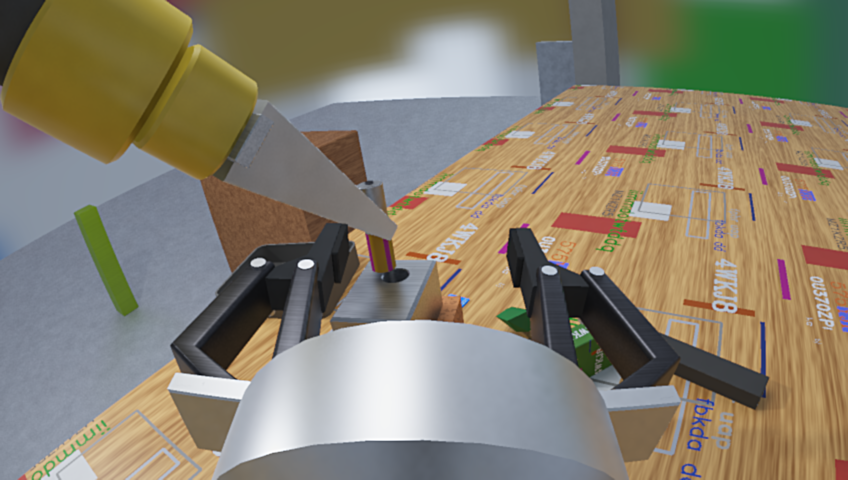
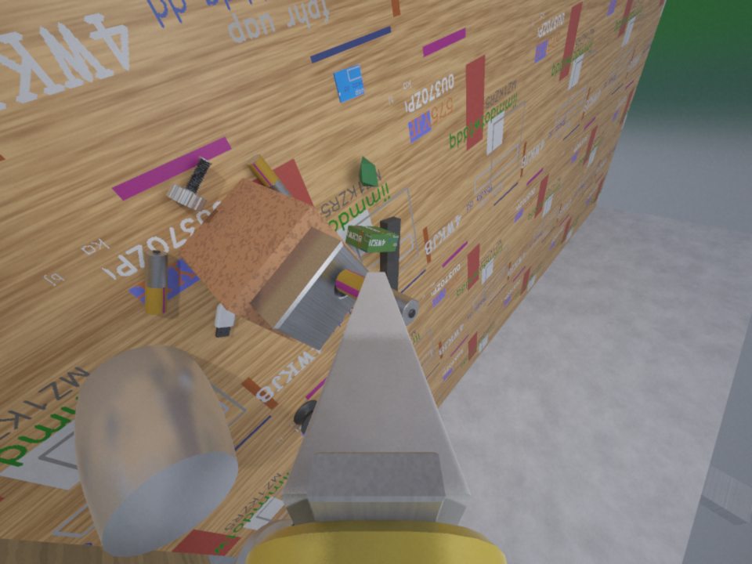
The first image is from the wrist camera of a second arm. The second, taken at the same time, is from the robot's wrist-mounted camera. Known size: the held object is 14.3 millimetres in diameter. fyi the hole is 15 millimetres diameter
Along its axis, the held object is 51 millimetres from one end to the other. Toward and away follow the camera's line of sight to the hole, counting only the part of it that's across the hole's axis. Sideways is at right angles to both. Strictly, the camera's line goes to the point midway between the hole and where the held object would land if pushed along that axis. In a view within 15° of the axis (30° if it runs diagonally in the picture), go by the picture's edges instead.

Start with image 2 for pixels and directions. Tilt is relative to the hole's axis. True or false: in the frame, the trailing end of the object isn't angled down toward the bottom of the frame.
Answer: True
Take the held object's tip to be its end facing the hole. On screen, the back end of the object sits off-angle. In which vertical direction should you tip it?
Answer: Down
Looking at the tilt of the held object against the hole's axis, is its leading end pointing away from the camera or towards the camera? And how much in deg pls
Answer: 0.5° towards
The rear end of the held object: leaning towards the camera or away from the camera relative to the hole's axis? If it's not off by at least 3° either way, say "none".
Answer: none
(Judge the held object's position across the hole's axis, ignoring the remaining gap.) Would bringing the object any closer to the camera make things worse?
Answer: Yes
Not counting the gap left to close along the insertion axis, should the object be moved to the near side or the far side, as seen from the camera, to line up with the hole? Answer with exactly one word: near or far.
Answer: far
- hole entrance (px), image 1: (395, 275)
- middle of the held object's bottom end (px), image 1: (384, 267)
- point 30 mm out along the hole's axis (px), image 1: (386, 227)
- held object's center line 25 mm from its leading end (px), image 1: (376, 227)
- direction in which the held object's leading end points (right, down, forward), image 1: [0.13, 0.91, 0.39]
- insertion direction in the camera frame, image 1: [0.14, 0.88, 0.45]
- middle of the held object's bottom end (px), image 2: (344, 280)
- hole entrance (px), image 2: (344, 286)
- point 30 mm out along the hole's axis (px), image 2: (377, 308)
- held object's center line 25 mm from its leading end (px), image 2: (374, 295)
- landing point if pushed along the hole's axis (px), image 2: (341, 278)
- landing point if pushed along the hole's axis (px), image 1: (385, 272)
